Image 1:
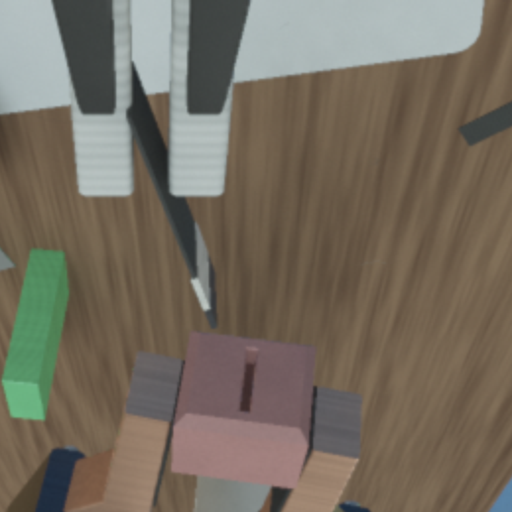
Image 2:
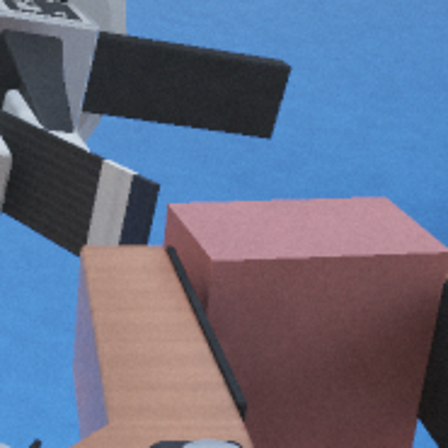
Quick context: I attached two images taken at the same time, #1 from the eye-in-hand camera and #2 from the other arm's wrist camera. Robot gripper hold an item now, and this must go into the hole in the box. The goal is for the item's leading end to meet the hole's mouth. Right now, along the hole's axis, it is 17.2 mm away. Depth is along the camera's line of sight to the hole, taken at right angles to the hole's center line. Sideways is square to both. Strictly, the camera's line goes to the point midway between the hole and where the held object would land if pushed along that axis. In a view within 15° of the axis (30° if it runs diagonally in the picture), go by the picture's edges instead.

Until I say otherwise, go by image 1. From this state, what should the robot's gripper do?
Swing the item's rear end 20 degrees to the right, pivoting on its tip. Roll it 9 degrees clockwise, as seen from its rear end. Shift the item 7 mm to the right and 1 mm nearer to the camera. Then slide it straight in.
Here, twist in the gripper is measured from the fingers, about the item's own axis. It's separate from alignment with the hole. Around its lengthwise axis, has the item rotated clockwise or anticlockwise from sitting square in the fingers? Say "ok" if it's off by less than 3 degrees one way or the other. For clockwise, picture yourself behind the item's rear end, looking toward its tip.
ok
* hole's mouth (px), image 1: (248, 379)
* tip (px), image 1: (213, 299)
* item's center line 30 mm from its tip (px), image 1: (145, 129)
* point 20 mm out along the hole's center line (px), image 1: (262, 296)
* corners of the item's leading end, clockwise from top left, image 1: (209, 273), (215, 271), (217, 327), (211, 329)
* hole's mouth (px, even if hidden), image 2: (259, 290)
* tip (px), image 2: (145, 237)
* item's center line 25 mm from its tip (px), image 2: (30, 175)
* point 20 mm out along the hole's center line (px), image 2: (200, 219)
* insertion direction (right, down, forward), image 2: [0.16, 0.45, -0.88]
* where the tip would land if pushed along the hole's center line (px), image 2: (190, 301)
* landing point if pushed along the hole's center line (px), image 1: (207, 369)
